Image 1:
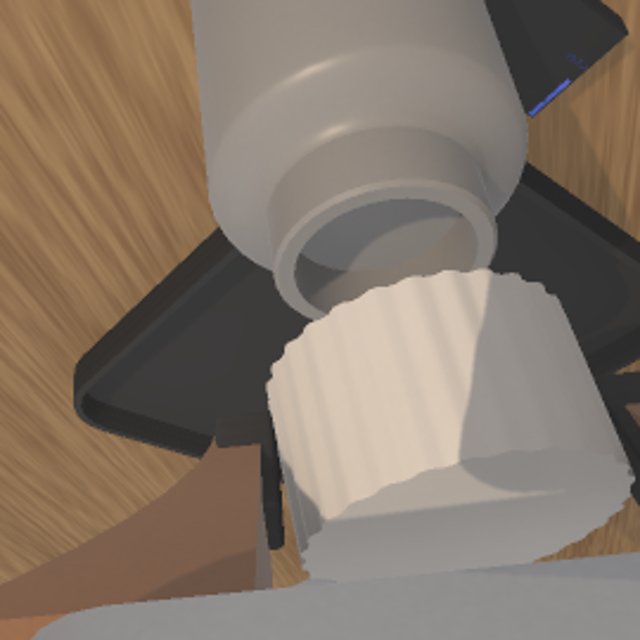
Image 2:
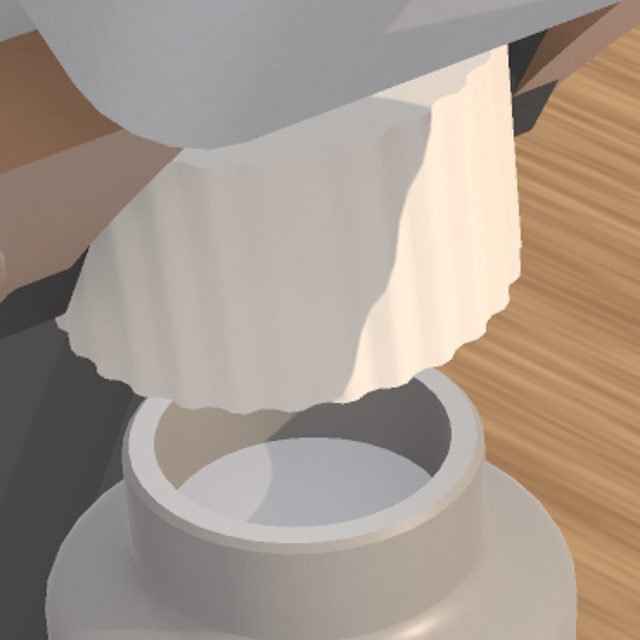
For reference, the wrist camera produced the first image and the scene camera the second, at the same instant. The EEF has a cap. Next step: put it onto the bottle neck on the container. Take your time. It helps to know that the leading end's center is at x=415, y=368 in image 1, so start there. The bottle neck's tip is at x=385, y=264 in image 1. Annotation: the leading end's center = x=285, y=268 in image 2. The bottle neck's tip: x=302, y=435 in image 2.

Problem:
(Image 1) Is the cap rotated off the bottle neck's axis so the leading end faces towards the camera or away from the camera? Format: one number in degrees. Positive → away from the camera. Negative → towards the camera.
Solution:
-1

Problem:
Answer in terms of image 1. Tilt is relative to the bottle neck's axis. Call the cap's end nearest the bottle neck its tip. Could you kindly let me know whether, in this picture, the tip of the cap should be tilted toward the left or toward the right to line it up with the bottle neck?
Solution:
The tip should be tilted toward the right.

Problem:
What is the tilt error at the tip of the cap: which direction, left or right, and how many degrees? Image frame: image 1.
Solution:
Left, 4°

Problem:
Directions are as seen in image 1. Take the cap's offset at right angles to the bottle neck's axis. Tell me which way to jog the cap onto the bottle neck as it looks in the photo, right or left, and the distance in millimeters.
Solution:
Left, 1 millimeter

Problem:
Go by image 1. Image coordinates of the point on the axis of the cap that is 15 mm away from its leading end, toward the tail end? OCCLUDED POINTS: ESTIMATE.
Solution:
x=446, y=469

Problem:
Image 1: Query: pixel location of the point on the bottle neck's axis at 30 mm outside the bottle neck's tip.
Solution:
x=426, y=451

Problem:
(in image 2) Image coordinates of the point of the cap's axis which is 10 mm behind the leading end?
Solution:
x=272, y=168

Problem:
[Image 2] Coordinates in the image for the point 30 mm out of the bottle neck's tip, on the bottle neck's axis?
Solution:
x=287, y=138

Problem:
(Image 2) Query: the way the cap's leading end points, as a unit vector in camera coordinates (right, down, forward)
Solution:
[0.11, 0.77, 0.63]

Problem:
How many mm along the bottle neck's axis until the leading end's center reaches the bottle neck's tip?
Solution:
18 mm

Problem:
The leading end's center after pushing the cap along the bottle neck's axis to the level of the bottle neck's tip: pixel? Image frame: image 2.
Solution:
x=294, y=439

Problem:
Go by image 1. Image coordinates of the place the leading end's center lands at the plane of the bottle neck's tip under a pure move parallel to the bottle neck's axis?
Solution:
x=391, y=263

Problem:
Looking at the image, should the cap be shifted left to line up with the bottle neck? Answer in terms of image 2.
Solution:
No
